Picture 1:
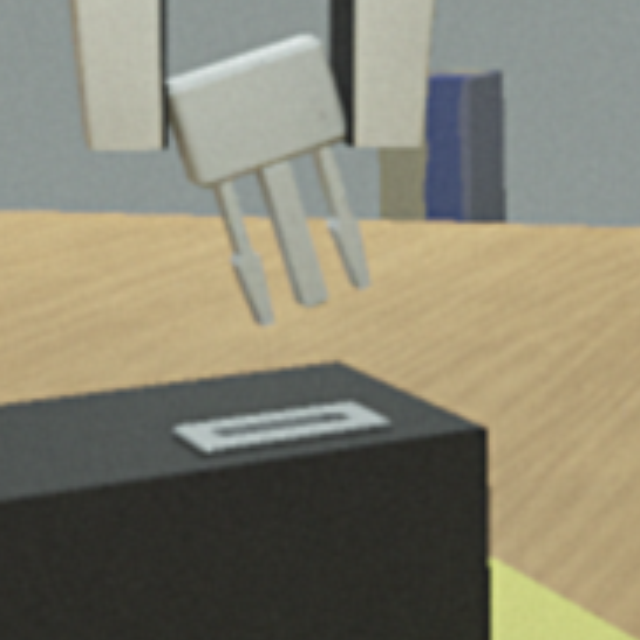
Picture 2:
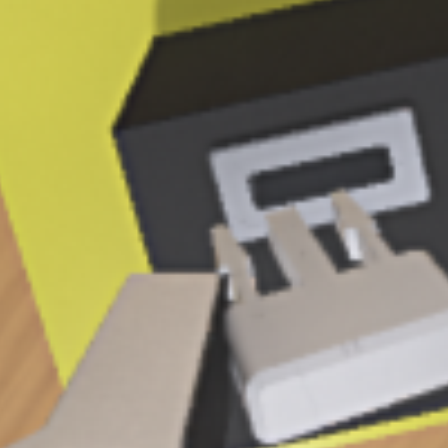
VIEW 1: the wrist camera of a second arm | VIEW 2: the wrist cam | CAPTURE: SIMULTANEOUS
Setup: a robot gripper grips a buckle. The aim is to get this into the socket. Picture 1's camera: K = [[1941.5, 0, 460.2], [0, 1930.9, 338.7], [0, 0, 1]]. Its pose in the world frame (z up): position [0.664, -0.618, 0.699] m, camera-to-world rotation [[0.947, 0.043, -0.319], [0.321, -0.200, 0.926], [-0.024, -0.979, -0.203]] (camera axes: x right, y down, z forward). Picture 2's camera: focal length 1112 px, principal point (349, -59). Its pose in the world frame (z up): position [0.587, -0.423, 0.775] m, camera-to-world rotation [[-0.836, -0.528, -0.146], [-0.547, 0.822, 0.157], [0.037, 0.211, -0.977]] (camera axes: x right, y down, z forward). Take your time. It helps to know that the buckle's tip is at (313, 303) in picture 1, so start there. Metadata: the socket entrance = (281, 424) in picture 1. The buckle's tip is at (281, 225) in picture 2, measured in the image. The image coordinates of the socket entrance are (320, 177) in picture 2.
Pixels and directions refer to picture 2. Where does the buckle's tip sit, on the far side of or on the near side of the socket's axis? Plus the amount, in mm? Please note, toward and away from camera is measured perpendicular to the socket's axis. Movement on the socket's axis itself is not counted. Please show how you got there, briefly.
Picture 2: tip at (281, 225), socket at (320, 177)
Picture 1: tip at (313, 303), socket at (281, 424)
Let g be the gap along the axis, d the offset away from picture 2's camera, and s the offset to the right in picture 2
s ≈ -5.0 mm
In picture 2 it looks 5.6 mm out along the axis: 0.41 g + 0.91 d + 0.04 s = 5.6
In picture 1 it looks 17.0 mm out along the axis: 0.97 g + 0.24 d - 0.03 s = 17.0
Solving: g = 17.8 mm, d = -1.6 mm
=> Near side, 1.6 mm
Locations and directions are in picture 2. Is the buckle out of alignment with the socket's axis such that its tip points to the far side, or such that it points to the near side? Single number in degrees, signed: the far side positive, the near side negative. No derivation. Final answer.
3
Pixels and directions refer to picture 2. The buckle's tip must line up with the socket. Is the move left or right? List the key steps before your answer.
Tip at (281, 225), socket at (320, 177)
Gap along the axis ≈ 17.7 mm
Pushed straight in, it lands at (284, 166)
Its miss has a component of 36.4 px left
Scale that way ≈ 7.22 px/mm
Offset = 36.4 / 7.22 = 5.0 mm
=> Right
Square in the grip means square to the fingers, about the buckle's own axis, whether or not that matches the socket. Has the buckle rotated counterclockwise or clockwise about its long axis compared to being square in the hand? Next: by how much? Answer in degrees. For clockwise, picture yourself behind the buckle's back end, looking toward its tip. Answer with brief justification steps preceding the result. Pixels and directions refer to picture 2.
Across its tip, its midline runs from (214, 245) to (347, 206)
Square in the fingers, that would run from (212, 233) to (348, 217)
So it's rolled about 10° counterclockwise
=> Counterclockwise, 10 degrees
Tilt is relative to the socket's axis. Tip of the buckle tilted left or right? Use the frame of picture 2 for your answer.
Left
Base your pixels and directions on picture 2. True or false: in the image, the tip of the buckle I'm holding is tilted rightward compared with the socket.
False
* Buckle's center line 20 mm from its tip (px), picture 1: (273, 171)
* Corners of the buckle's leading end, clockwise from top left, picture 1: (253, 321), (361, 280), (372, 285), (263, 327)
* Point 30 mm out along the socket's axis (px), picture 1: (272, 219)
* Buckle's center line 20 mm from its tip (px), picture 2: (325, 299)
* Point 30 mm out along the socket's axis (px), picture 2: (324, 289)
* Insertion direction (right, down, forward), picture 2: [-0.04, -0.21, 0.98]
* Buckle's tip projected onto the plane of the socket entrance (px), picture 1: (318, 424)
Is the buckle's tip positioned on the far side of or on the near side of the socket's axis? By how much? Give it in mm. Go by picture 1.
Near side, 0.9 mm
